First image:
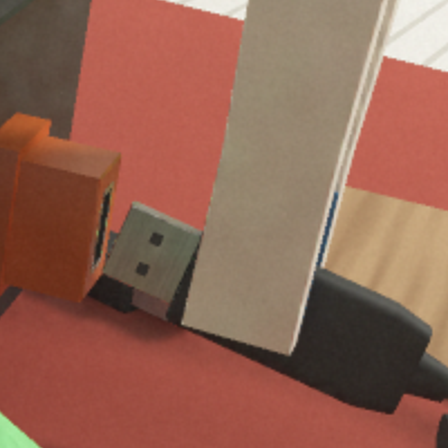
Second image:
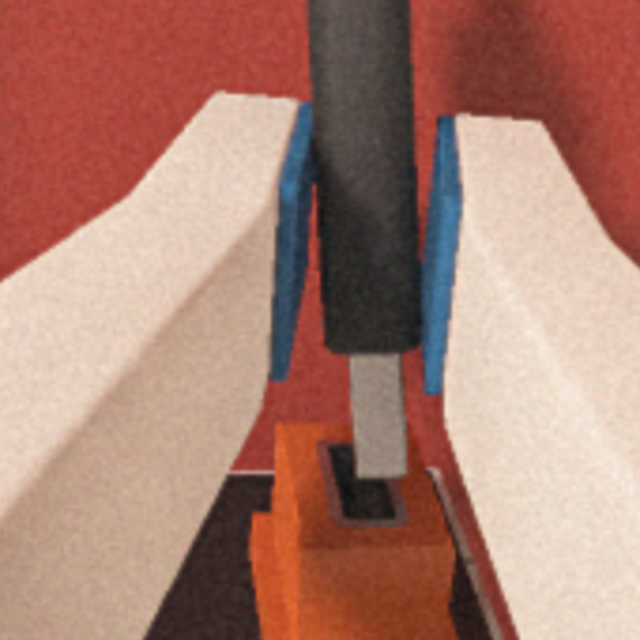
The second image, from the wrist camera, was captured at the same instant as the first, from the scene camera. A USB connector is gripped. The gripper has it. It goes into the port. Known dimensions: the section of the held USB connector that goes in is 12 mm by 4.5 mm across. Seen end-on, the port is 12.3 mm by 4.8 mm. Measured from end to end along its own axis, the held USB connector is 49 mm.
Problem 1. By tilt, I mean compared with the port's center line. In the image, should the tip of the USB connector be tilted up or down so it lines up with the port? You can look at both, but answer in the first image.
down
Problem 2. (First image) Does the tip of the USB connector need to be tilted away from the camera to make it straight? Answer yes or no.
yes
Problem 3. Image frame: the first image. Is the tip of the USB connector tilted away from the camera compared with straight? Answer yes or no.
no
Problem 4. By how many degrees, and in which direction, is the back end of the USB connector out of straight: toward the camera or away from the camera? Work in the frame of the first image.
10°, away from the camera
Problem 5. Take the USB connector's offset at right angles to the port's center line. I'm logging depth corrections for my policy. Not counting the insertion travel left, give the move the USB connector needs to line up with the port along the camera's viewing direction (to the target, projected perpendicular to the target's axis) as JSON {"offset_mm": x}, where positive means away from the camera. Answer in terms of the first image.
{"offset_mm": 1.7}
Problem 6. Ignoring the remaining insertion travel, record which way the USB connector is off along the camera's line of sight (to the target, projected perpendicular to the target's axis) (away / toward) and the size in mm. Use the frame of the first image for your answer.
Toward, 1.7 mm
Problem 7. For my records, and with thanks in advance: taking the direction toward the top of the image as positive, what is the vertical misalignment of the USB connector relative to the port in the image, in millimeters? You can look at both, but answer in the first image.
-0.7 mm
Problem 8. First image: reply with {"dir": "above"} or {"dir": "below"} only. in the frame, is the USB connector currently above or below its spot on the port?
{"dir": "below"}
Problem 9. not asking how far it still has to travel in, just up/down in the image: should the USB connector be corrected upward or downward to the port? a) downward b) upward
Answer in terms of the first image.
b
